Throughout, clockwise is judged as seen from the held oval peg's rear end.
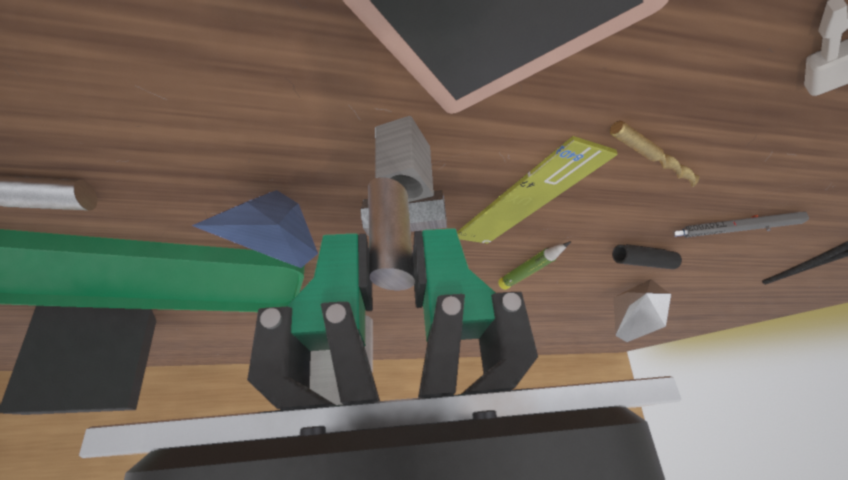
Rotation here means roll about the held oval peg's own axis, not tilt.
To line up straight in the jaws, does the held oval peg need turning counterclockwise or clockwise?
clockwise
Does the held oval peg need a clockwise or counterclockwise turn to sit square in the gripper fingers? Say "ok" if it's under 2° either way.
clockwise
